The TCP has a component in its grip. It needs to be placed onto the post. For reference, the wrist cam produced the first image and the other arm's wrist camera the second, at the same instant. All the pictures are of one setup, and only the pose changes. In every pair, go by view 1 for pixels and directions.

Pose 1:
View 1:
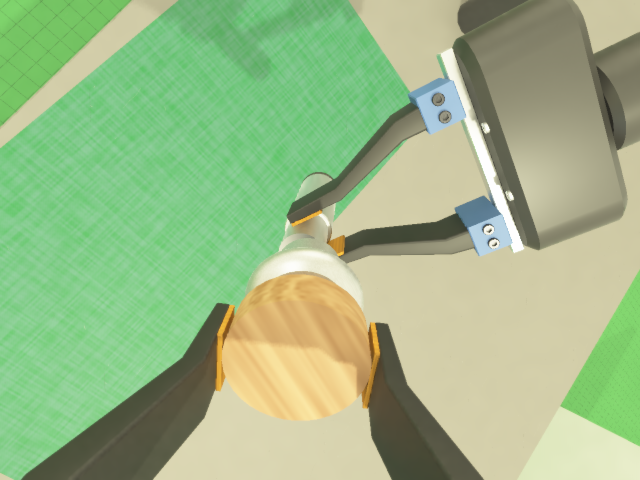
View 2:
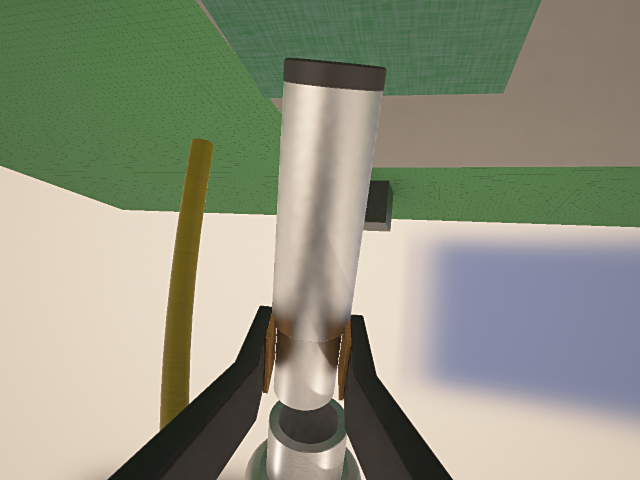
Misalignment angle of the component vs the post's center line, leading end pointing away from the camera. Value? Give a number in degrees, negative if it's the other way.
1.4
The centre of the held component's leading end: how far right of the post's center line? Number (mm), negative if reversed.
5
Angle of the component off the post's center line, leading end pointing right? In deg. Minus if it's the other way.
-2.4
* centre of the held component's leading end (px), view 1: [308, 267]
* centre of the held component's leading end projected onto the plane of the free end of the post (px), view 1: [311, 256]

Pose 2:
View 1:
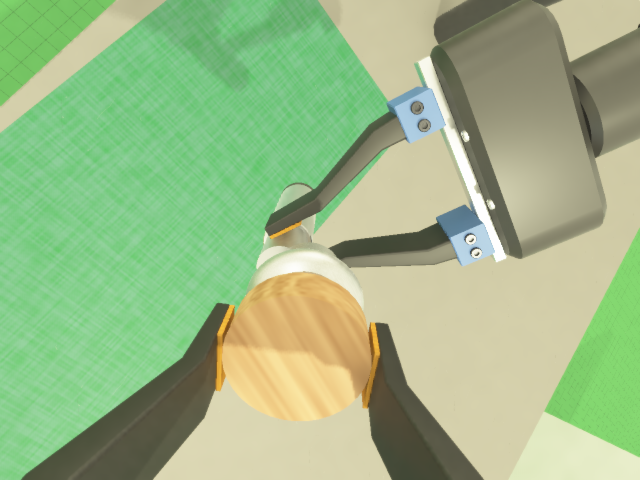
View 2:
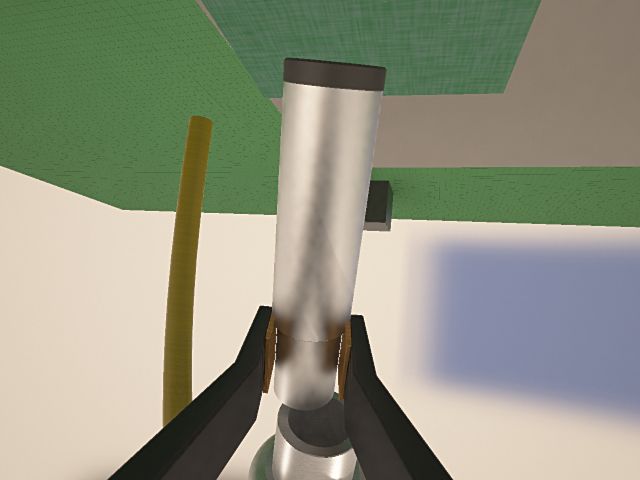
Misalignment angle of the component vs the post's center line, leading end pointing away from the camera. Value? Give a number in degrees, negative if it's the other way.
2.0
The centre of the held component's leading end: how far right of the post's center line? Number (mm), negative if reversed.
14
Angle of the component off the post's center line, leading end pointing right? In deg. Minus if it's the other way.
0.5
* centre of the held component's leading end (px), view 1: [309, 272]
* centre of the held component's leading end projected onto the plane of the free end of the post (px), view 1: [309, 269]

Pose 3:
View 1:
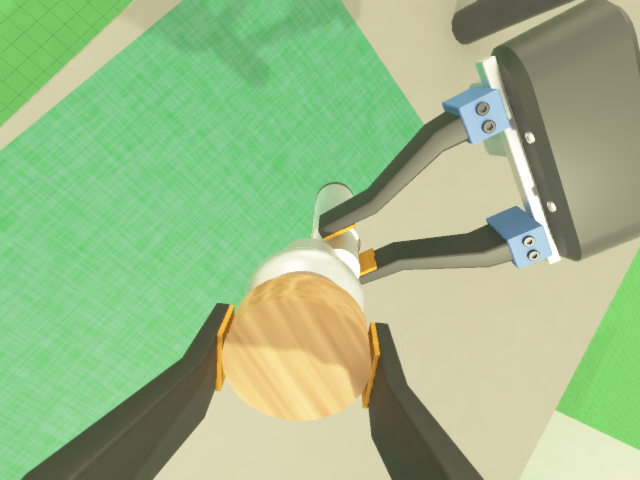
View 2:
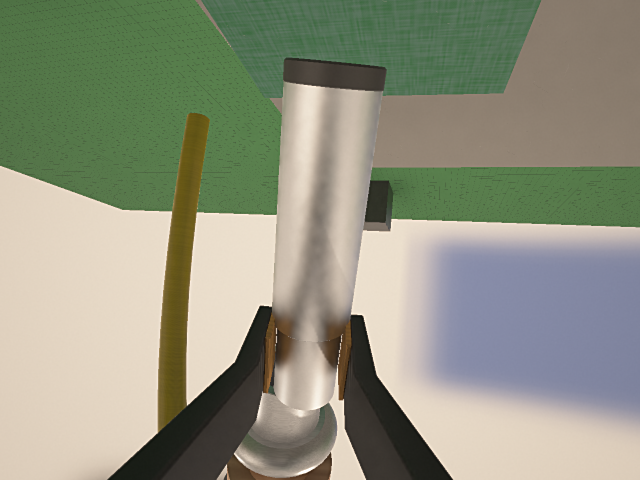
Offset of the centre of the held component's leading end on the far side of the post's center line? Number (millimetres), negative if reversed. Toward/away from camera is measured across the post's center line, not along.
-1
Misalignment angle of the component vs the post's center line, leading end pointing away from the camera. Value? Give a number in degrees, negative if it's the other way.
0.0
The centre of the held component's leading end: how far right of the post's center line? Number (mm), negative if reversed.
-13
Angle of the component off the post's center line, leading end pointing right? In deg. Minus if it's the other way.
0.0
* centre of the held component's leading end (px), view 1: [308, 267]
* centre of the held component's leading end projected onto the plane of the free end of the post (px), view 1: [308, 266]

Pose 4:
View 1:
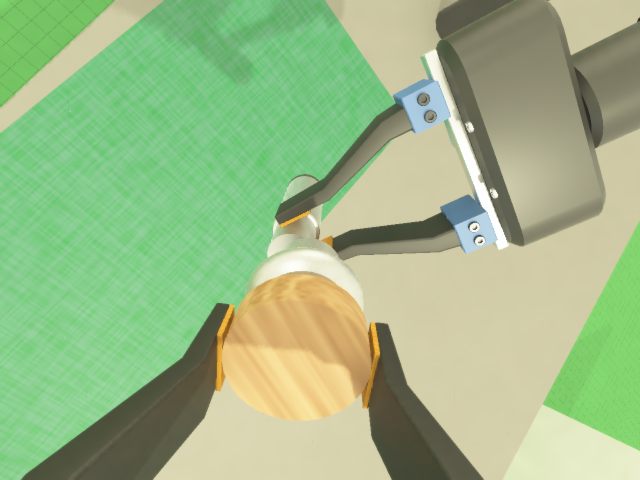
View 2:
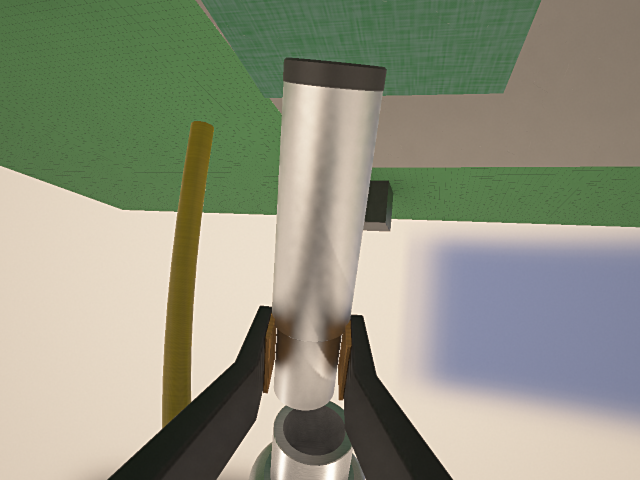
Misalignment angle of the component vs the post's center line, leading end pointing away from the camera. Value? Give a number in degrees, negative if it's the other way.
0.0
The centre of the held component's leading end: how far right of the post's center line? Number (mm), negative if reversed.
10
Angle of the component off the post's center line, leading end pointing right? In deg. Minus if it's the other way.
0.0
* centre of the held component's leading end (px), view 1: [308, 267]
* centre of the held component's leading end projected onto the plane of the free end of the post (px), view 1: [309, 257]

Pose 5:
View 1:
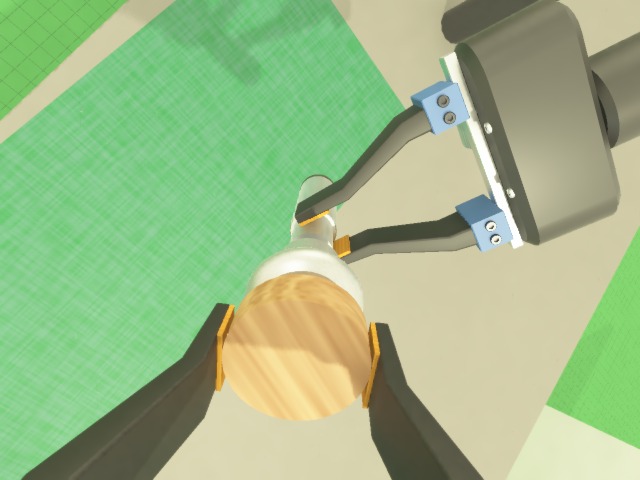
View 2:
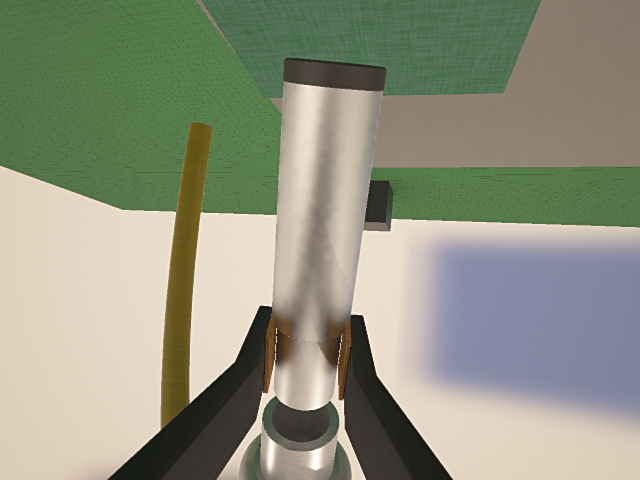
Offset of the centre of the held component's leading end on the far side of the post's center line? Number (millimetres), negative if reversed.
0
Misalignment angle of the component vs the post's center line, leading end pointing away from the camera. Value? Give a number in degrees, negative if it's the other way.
0.0
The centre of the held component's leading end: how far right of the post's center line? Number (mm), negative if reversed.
0
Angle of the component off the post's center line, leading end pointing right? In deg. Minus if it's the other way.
0.0
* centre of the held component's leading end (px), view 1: [308, 267]
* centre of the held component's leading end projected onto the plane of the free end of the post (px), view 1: [310, 253]

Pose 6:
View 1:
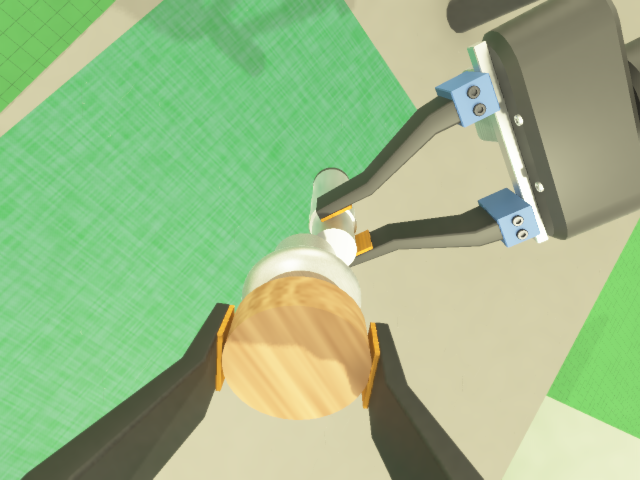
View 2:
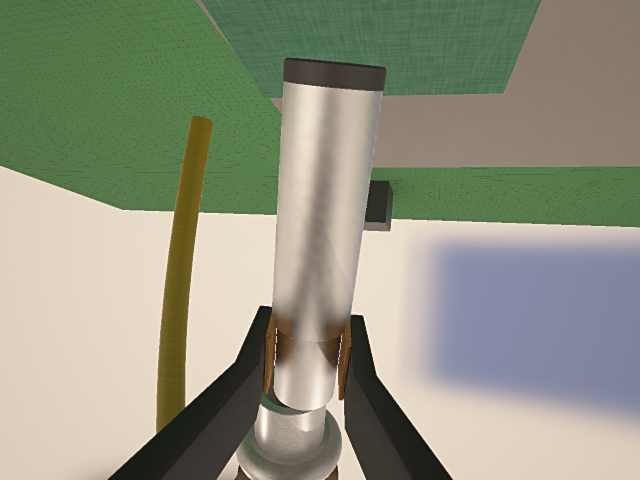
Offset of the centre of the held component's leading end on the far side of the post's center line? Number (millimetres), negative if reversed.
1
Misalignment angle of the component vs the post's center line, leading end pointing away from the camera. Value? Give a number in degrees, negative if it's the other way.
-1.9
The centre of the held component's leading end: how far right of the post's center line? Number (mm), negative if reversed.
-13
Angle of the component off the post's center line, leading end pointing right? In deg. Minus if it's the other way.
-1.1
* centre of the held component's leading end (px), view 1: [304, 262]
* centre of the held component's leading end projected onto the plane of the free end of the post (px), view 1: [305, 251]
